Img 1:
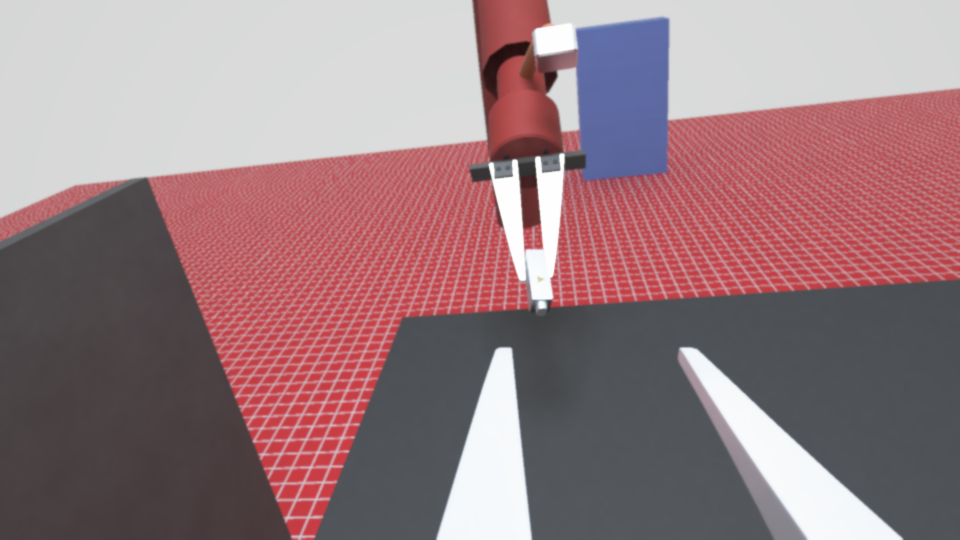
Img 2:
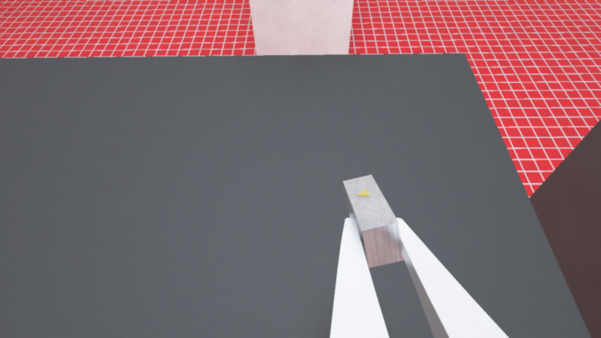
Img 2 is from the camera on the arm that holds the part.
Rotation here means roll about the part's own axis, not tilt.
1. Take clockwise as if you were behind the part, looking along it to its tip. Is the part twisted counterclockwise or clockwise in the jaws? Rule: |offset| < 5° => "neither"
counterclockwise
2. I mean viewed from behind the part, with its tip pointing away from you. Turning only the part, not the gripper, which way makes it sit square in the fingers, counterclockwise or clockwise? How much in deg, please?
clockwise, 13.1°
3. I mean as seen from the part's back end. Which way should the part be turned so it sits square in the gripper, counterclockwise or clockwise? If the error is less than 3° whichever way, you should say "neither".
clockwise
